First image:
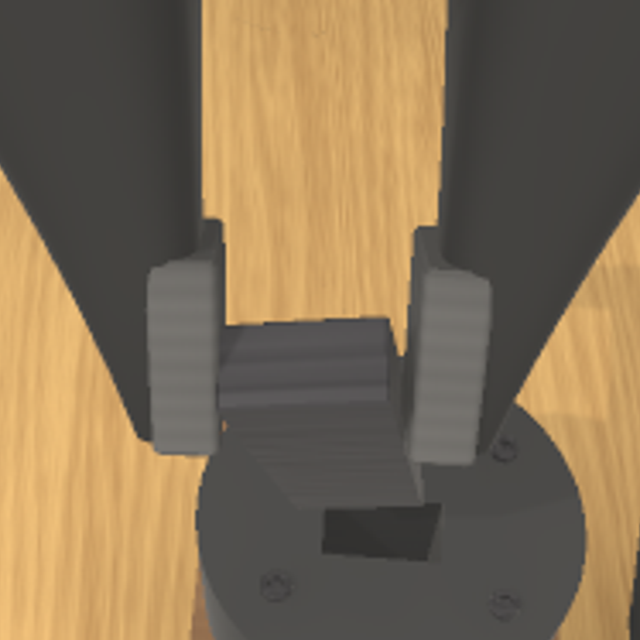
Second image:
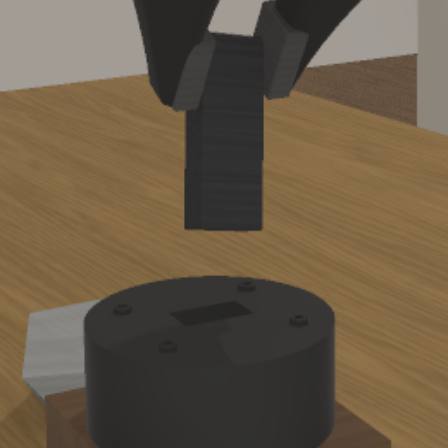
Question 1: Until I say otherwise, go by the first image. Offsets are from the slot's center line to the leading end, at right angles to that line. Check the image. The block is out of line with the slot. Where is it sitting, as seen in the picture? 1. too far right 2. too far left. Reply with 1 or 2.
2
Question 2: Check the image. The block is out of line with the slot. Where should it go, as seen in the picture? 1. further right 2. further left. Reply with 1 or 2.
1
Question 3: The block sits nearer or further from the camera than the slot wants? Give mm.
Nearer, 2.6 mm.
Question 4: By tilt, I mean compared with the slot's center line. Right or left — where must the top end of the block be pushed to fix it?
It must be pushed to the right.
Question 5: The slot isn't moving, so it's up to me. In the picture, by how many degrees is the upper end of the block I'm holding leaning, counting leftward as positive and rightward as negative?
8°
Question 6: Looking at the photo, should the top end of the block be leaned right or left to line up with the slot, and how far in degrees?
Right, 8°
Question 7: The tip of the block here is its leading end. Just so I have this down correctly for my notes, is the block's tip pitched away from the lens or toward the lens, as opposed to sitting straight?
Away
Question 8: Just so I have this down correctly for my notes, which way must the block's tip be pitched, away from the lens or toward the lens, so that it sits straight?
Toward
